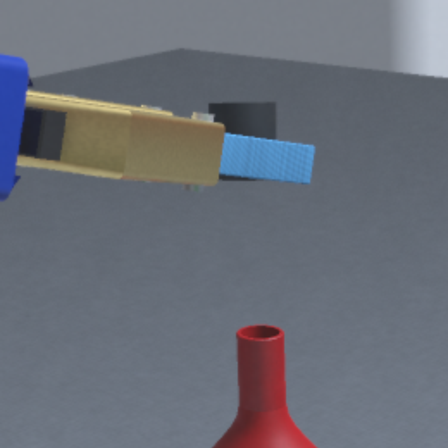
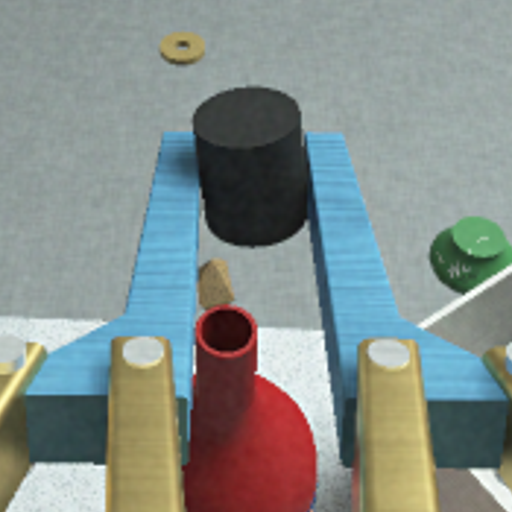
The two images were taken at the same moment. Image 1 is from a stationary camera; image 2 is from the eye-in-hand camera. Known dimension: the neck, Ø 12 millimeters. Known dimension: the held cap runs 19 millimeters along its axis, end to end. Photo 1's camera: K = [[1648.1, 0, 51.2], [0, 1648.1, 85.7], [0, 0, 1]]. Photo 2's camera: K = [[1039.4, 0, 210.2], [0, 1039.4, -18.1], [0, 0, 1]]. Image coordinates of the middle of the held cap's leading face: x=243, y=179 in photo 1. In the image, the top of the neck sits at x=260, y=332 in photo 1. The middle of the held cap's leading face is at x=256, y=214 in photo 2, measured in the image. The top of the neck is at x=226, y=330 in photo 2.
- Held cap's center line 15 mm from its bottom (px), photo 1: x=242, y=117
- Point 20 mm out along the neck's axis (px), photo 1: x=257, y=256
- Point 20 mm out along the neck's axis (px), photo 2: x=227, y=259
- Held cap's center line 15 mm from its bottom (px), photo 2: x=248, y=135
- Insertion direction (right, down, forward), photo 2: [0.00, 0.82, 0.57]
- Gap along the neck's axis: 42 mm
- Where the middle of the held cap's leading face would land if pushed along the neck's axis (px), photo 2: x=251, y=376
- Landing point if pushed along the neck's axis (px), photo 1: x=249, y=346

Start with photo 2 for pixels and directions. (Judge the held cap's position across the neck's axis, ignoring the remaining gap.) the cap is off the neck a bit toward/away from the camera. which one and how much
toward, 10 mm

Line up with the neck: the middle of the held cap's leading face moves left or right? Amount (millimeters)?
Left, 5 mm

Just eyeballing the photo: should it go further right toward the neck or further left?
It should go further left.

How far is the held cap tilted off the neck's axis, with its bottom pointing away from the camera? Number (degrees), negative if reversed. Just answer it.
-9

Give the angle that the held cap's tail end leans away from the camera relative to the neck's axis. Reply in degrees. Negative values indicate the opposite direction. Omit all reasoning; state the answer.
9

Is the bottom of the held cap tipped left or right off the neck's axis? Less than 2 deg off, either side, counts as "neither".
Right
